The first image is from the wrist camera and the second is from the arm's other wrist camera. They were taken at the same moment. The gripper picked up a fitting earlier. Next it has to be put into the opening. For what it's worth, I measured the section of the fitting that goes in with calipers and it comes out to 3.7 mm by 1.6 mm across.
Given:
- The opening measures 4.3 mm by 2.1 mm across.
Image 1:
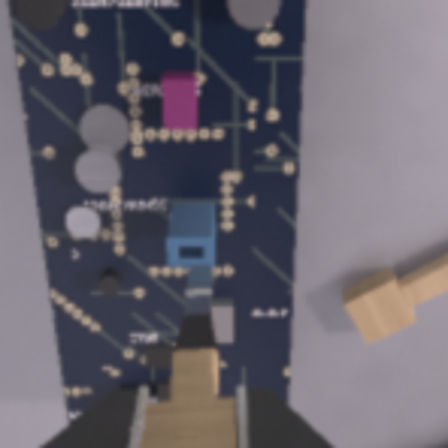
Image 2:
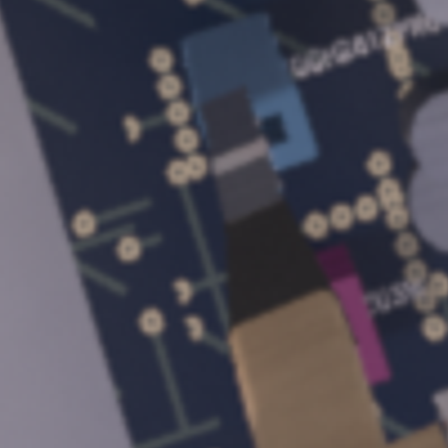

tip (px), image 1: (200, 268)
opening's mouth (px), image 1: (191, 252)
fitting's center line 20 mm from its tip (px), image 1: (197, 333)
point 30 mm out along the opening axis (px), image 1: (183, 354)
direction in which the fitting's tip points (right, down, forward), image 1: [0.00, -0.58, 0.82]
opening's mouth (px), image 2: (257, 135)
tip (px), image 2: (226, 104)
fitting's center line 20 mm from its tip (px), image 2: (270, 263)
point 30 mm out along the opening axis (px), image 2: (350, 427)
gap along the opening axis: 0.1 mm
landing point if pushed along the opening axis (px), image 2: (225, 103)
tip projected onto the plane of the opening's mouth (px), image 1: (200, 268)

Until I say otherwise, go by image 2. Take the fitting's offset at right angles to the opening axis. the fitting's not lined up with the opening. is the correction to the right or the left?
to the right

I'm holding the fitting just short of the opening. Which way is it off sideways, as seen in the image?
Left.

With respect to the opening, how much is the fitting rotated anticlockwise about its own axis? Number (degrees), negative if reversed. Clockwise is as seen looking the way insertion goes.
4

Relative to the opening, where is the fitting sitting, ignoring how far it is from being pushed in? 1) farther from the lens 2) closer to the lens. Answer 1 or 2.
2

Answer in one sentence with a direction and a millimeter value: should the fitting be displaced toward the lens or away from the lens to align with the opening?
It should be displaced 2.7 mm away from the lens.
